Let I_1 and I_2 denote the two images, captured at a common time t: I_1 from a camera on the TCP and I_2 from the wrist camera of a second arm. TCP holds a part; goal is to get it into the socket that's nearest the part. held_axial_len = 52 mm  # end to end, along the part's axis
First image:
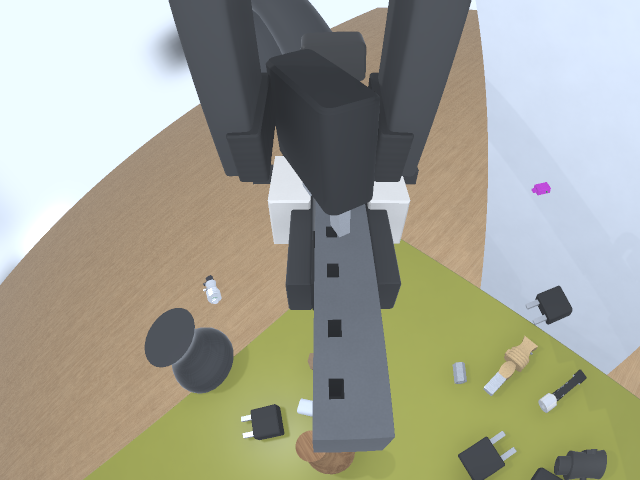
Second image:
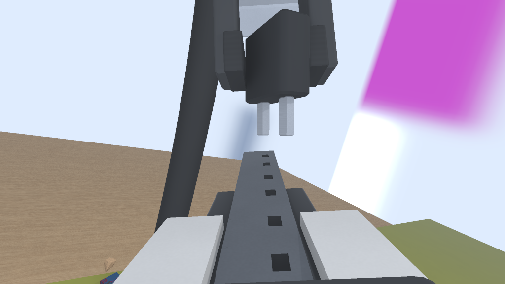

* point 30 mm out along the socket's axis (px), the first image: [334, 190]
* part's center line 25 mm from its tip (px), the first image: [321, 153]
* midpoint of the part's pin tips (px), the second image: [273, 135]
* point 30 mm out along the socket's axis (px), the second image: [266, 124]
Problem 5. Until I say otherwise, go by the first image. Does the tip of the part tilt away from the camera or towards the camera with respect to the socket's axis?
away
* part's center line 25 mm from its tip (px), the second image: [274, 84]
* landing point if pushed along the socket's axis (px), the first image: [324, 254]
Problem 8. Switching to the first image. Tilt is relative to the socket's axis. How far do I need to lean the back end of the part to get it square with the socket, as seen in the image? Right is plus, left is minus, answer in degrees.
3°
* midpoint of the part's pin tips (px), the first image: [324, 208]
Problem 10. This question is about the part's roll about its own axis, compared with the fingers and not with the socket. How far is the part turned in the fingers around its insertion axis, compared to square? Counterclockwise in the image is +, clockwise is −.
27°
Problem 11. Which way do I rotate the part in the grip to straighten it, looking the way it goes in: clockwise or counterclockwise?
clockwise
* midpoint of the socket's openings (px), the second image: [269, 184]
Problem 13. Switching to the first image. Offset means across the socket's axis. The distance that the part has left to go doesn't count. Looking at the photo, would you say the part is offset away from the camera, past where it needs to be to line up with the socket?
No
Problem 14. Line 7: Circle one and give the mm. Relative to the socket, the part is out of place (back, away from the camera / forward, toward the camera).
Forward, toward the camera, 2.8 mm
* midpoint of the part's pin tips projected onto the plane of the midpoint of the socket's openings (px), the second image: [275, 181]
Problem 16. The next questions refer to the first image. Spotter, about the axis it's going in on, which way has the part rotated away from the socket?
Counterclockwise
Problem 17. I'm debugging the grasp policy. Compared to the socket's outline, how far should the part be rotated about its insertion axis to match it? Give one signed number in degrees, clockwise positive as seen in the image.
27°
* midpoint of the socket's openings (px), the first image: [332, 249]
